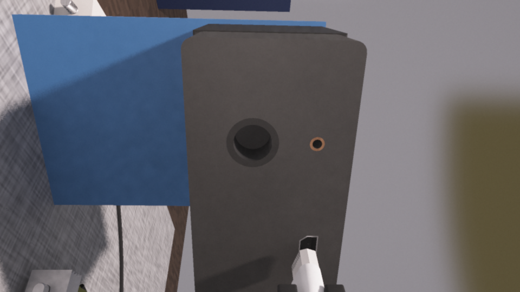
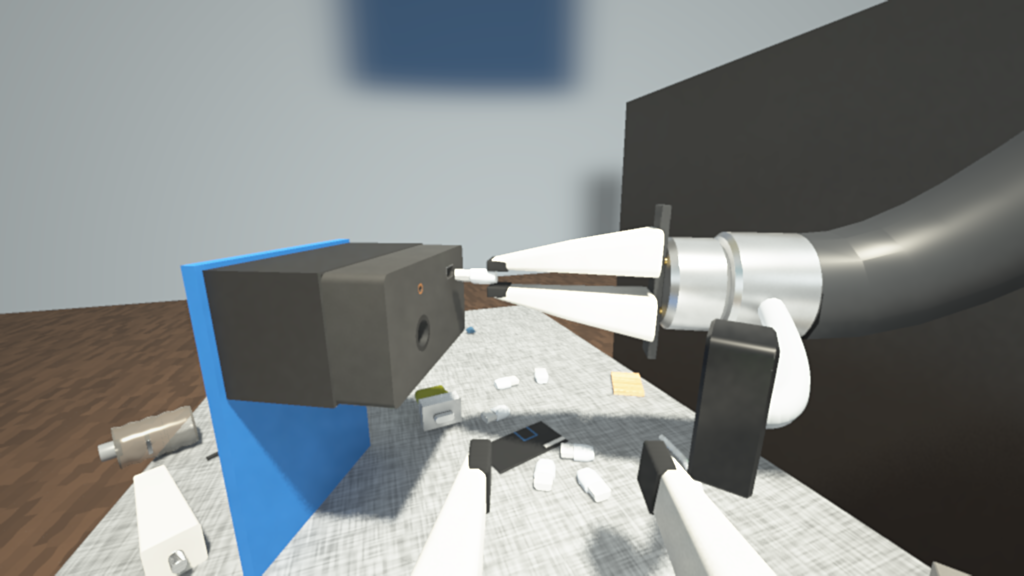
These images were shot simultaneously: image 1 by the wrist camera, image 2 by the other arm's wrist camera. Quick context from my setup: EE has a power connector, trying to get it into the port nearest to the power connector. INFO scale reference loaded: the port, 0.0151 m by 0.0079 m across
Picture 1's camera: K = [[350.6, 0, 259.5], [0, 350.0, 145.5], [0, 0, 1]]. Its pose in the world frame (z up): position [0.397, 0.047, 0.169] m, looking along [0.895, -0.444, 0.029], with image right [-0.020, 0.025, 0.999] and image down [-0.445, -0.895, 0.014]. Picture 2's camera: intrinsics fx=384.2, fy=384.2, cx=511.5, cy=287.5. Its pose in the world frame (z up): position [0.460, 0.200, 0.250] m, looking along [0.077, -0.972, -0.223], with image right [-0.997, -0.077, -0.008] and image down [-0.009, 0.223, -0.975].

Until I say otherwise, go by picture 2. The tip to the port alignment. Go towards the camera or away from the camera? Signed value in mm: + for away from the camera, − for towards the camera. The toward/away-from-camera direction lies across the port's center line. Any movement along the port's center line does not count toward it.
-2.9
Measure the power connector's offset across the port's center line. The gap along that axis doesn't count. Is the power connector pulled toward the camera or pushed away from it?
pushed
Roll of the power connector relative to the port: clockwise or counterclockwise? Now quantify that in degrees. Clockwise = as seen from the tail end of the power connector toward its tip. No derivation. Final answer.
clockwise, 19 degrees
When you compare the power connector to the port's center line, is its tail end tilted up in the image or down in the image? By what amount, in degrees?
down, 1 degree
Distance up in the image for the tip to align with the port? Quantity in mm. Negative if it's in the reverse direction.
2.7
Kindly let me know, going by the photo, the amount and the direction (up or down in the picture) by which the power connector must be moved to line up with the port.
Up, 2.7 mm
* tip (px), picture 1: (302, 260)
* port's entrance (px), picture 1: (307, 249)
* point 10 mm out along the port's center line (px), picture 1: (310, 263)
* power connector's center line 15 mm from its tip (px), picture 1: (306, 283)
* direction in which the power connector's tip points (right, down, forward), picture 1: [0.00, -0.38, 0.92]
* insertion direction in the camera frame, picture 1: [-0.02, -0.37, 0.93]
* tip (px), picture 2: (457, 275)
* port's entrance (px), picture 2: (449, 271)
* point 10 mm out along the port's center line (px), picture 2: (462, 272)
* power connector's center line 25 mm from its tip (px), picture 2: (490, 276)
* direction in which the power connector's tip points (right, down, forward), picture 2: [-0.99, -0.04, 0.14]
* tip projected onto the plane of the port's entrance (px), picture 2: (450, 275)
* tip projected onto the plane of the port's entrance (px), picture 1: (301, 253)
